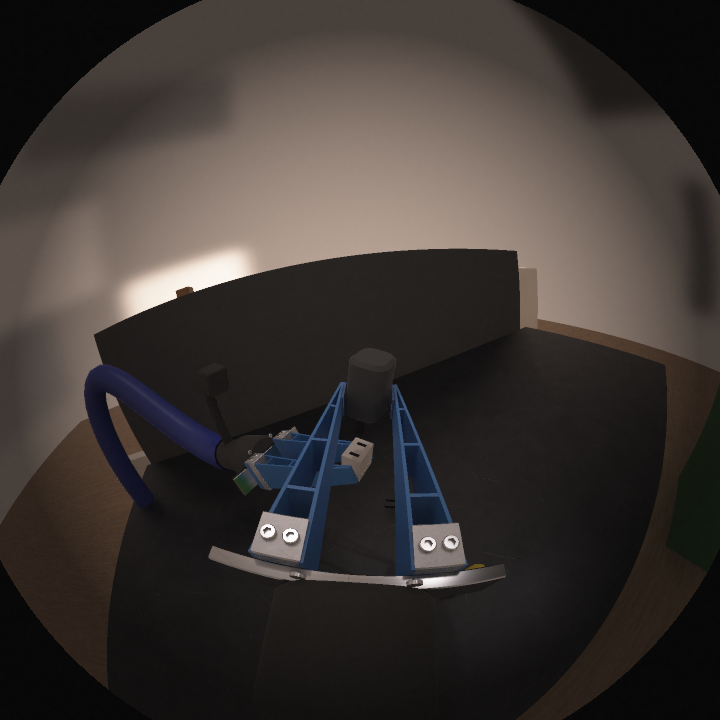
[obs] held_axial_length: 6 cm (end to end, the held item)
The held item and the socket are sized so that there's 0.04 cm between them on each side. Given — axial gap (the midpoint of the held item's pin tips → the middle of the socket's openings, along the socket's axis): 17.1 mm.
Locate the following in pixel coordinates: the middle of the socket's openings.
[358, 449]
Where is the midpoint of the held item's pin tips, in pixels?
[363, 429]
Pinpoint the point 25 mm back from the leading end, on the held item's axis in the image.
[367, 402]
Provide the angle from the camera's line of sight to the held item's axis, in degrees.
49
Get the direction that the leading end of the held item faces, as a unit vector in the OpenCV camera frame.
[-0.10, 0.88, 0.47]
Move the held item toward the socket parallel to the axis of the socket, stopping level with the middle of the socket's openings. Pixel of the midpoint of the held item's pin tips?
[361, 445]
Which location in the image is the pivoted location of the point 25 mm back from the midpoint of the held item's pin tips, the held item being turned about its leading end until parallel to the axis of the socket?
[365, 401]
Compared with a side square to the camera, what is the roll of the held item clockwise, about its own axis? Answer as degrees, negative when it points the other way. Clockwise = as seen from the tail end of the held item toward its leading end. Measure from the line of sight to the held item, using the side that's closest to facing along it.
21
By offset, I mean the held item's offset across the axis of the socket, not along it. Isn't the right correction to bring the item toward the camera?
Yes
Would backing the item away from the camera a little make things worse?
Yes
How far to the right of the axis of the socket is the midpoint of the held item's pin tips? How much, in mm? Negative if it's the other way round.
2.7
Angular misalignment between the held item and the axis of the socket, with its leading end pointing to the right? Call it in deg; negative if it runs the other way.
-3
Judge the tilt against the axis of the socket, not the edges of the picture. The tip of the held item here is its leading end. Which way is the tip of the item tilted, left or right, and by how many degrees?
Left, 3 degrees
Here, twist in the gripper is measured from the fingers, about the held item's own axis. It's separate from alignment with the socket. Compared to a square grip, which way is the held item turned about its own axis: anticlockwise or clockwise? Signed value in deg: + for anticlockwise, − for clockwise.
-24
